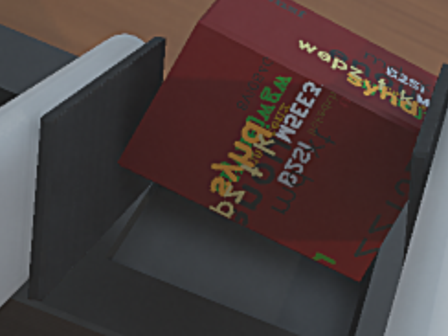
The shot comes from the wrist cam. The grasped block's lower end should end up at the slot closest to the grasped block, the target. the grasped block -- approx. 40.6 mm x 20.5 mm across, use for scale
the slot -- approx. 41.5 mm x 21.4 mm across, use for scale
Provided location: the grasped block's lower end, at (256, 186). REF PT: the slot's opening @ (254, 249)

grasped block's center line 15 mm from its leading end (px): (301, 109)
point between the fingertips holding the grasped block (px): (298, 121)

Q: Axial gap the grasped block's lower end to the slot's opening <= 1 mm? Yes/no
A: no
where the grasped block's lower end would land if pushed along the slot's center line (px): (229, 247)
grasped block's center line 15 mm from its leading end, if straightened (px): (285, 118)

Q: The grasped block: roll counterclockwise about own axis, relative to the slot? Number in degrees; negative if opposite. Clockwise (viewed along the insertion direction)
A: +1

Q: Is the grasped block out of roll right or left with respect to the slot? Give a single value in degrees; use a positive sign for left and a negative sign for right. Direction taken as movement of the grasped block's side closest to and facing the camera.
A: -1

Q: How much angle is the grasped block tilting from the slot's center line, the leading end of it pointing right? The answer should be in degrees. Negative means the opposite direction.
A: -6

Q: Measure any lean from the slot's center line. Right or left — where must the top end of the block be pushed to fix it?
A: It must be pushed to the left.

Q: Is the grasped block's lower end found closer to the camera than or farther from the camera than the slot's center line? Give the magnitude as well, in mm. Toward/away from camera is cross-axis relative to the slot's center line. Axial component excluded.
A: 1 mm closer

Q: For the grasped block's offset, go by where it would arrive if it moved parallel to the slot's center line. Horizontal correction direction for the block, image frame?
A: right

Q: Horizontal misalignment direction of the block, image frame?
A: left

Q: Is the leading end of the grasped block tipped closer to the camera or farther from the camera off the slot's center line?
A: closer

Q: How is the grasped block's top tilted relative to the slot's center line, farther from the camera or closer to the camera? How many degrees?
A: 14° farther
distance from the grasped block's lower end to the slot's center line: 4 mm
